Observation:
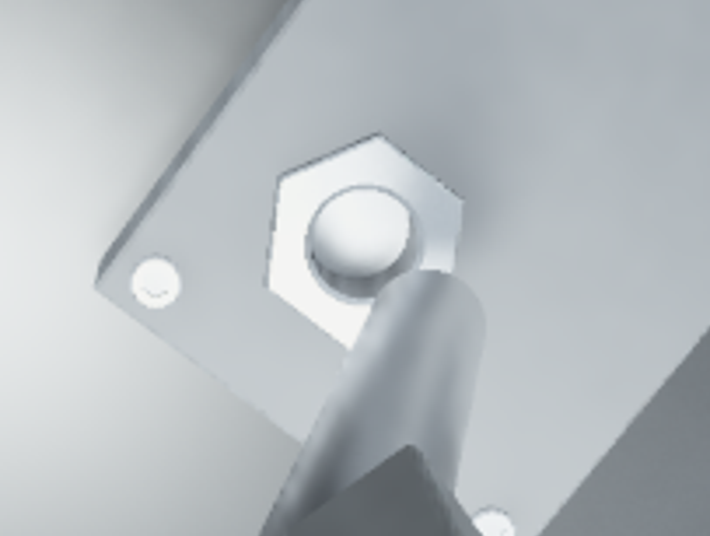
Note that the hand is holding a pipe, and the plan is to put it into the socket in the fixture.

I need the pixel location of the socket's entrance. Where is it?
(364, 246)
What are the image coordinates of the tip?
(426, 328)
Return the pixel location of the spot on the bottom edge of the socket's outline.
(364, 300)
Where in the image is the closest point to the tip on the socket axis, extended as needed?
(385, 300)
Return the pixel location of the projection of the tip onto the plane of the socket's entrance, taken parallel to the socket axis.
(401, 271)
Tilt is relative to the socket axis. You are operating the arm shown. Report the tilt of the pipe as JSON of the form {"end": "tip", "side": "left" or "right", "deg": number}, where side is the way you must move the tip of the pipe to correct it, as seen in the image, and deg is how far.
{"end": "tip", "side": "left", "deg": 9}
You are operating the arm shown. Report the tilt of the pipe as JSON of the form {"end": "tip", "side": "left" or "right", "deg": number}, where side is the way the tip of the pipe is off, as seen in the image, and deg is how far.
{"end": "tip", "side": "right", "deg": 9}
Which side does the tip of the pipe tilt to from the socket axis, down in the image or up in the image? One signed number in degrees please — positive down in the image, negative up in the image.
1
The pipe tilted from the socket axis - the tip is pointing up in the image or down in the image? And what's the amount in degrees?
1° down
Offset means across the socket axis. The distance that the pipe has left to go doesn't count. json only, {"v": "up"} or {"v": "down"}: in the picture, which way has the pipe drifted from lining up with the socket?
{"v": "down"}
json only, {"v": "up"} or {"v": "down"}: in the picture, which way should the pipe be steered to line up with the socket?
{"v": "up"}
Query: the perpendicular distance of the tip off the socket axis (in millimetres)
5.4
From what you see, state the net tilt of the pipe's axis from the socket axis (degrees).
9
